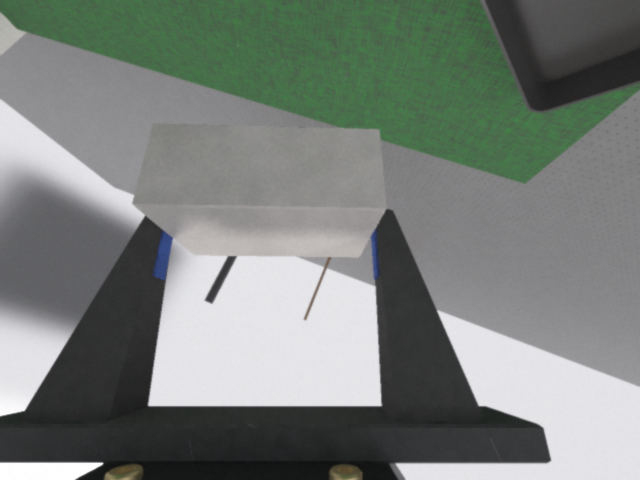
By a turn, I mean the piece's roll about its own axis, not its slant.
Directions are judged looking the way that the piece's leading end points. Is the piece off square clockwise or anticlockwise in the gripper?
Clockwise
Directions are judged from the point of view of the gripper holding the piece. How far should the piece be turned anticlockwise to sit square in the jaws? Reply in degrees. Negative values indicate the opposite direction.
2
